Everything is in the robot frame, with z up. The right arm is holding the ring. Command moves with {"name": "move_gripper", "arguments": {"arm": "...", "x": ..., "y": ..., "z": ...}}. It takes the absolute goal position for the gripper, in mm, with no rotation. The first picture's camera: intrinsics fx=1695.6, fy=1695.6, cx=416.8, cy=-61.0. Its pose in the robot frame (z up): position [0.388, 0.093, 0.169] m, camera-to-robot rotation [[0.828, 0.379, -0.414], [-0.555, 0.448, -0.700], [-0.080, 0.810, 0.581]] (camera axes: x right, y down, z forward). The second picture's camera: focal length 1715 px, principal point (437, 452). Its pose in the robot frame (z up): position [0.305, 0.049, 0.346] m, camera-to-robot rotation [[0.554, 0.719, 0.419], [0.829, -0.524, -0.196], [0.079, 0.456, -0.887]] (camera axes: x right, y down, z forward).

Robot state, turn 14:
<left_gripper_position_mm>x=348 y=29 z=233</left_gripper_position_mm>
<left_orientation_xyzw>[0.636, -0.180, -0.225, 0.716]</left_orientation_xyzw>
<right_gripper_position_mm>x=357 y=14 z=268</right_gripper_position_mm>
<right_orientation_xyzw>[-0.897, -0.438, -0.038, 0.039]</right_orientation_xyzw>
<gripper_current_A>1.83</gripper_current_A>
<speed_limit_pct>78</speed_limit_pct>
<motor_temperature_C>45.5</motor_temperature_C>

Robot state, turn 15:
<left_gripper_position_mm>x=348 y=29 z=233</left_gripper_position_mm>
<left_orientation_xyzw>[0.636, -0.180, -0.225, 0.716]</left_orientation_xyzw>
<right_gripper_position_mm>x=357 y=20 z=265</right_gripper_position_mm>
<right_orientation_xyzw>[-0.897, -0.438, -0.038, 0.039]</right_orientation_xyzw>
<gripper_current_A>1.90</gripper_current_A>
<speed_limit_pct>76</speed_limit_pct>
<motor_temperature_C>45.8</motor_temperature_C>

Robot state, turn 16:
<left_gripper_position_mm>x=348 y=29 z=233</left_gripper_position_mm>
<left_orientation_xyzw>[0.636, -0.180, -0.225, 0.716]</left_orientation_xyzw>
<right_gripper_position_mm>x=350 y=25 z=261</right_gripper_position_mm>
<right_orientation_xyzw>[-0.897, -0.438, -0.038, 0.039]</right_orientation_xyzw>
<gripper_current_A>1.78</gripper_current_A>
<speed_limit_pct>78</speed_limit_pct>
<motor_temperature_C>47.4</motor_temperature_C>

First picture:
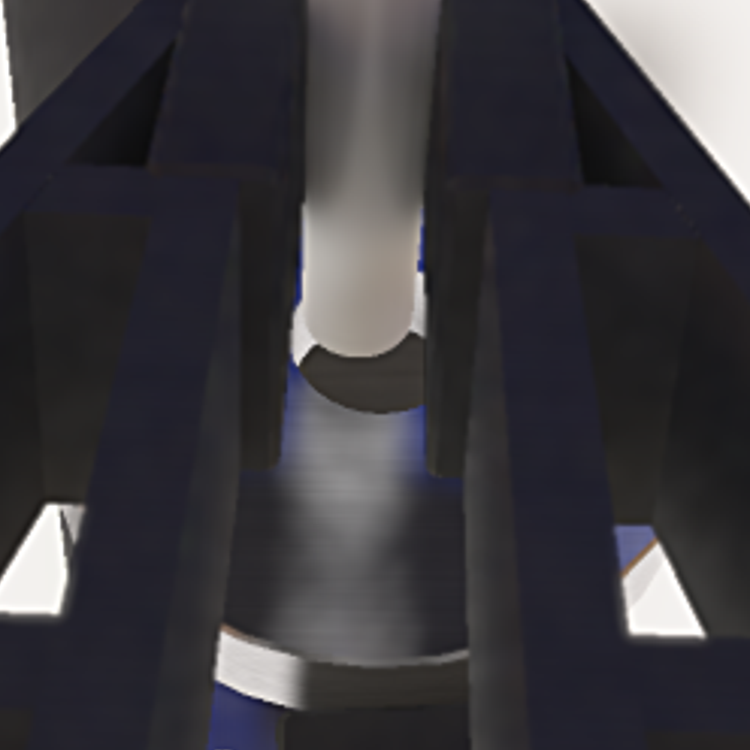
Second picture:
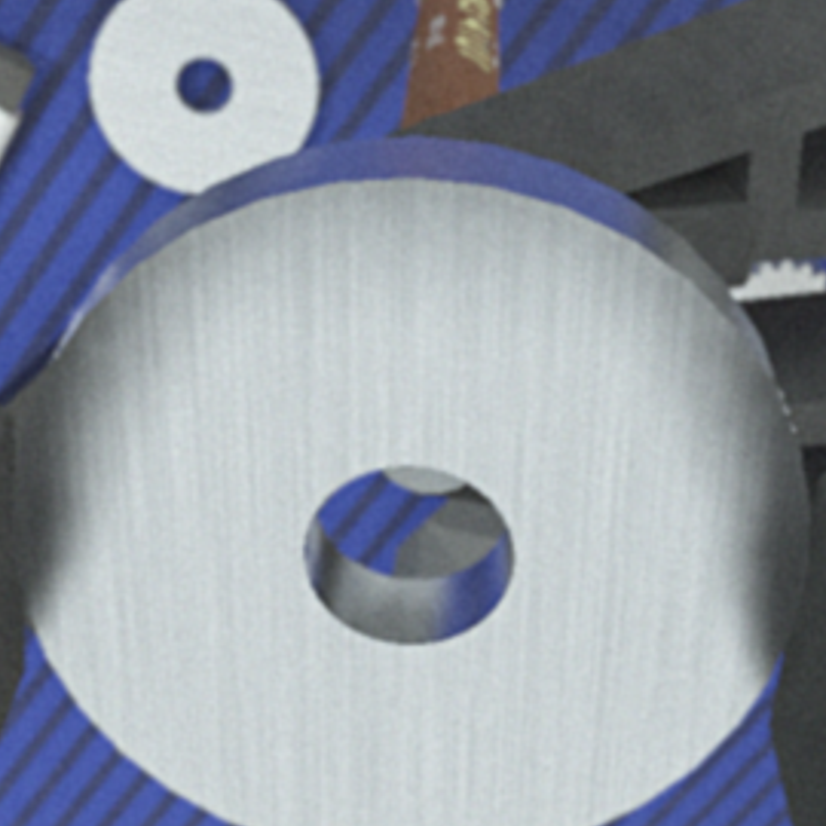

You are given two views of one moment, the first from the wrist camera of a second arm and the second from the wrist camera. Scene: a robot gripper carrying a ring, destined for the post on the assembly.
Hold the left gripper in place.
{"name": "move_gripper", "arguments": {"arm": "left", "x": 348, "y": 29, "z": 233}}

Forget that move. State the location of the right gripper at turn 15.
x=357 y=20 z=265

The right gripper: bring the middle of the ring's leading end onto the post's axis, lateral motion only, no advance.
{"name": "move_gripper", "arguments": {"arm": "right", "x": 349, "y": 27, "z": 261}}
